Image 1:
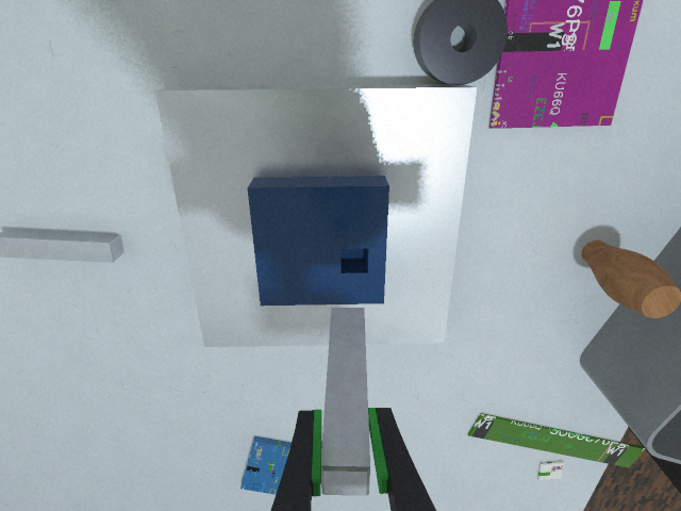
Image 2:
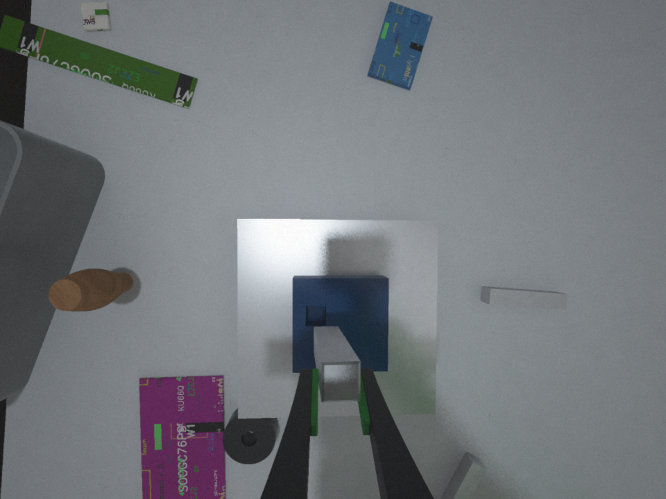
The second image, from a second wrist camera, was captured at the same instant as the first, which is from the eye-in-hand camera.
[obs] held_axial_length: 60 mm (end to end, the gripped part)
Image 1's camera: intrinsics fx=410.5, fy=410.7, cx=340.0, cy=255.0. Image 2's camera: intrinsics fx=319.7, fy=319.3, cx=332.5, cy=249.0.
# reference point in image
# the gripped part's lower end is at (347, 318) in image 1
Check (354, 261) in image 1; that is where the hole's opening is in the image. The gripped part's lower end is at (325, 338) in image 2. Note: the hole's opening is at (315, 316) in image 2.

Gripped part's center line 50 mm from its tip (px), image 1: (345, 444)
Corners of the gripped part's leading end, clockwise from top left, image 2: (315, 328), (336, 327), (336, 348), (315, 349)
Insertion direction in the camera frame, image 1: [-0.02, -0.44, 0.90]
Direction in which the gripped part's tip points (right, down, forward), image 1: [0.03, -0.52, 0.85]
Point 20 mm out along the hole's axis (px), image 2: (315, 324)
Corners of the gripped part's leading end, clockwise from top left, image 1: (333, 307), (362, 308), (361, 329), (334, 329)
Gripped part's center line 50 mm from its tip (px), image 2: (337, 371)
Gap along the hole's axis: 46 mm

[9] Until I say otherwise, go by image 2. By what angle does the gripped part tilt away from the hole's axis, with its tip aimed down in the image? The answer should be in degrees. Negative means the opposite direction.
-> 5

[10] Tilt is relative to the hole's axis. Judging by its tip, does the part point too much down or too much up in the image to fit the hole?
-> down
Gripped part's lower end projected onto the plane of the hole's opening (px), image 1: (344, 261)
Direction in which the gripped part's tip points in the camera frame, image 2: [-0.10, 0.06, 0.99]
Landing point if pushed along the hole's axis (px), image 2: (323, 315)
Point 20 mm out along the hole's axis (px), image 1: (356, 282)
